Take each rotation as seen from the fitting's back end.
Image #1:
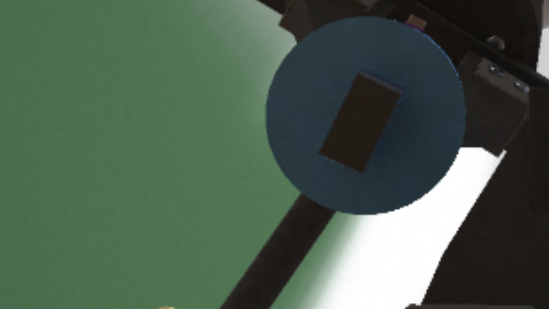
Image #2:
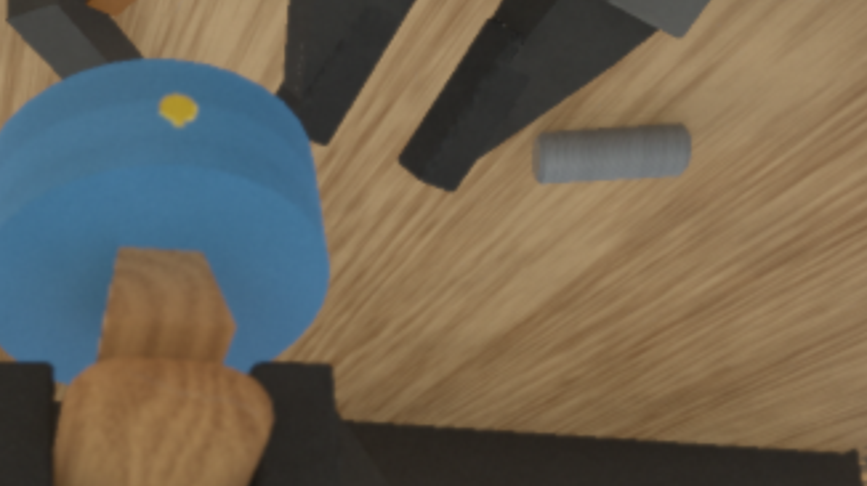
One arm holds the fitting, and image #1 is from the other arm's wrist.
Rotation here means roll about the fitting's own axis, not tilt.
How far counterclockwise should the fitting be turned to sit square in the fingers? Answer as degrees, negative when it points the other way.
5.4
